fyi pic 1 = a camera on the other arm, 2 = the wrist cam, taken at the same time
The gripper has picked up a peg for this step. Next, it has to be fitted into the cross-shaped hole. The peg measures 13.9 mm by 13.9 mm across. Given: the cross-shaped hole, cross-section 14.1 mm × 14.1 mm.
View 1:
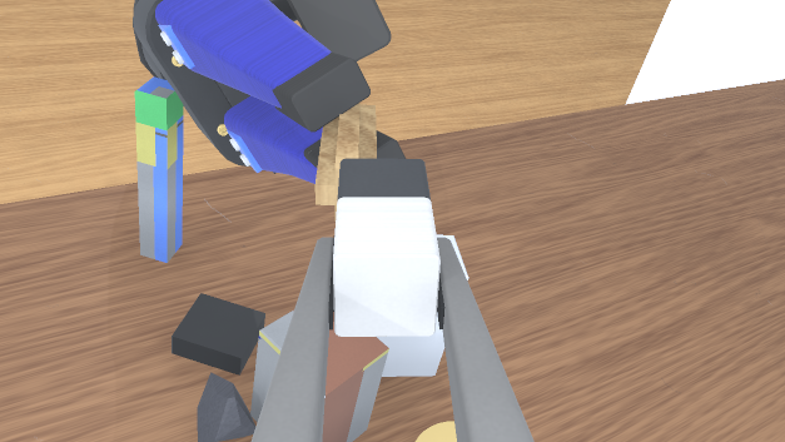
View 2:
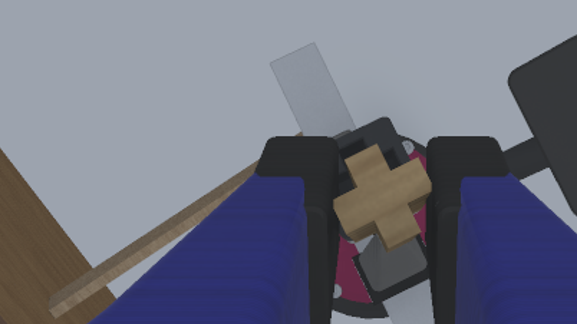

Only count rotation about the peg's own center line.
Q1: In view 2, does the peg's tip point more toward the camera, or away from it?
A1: away

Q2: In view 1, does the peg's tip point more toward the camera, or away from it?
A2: toward

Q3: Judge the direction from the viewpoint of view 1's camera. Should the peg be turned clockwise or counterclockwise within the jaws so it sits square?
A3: counterclockwise

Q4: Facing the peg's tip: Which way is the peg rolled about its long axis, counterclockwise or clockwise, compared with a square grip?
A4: clockwise

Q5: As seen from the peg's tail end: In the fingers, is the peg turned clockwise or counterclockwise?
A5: counterclockwise
